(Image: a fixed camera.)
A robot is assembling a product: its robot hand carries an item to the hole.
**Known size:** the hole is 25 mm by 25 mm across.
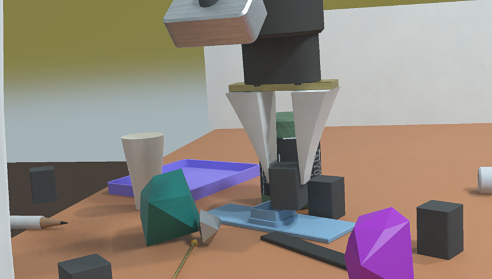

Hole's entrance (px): (272, 206)
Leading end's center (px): (289, 205)
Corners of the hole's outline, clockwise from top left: (251, 208), (269, 201), (293, 204), (276, 211)
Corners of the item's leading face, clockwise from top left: (270, 209), (281, 200), (308, 201), (298, 210)
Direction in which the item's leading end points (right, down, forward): [0.08, 0.98, 0.19]
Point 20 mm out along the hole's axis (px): (271, 182)
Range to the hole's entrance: 53.7 cm
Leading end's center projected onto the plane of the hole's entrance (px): (290, 208)
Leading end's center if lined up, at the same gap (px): (272, 203)

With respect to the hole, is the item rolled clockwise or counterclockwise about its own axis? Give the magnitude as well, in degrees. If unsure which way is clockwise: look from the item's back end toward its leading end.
Counterclockwise, 15°

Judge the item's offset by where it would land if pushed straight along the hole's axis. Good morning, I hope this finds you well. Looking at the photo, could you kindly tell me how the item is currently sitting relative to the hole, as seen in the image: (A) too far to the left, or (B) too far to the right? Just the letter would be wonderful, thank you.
B

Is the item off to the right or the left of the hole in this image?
The right

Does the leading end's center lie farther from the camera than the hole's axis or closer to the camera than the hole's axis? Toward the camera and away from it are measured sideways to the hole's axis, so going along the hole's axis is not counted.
Closer

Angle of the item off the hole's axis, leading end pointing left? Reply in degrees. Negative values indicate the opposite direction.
-1

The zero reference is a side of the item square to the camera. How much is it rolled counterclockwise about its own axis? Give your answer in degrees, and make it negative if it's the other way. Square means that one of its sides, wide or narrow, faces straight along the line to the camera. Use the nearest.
-22
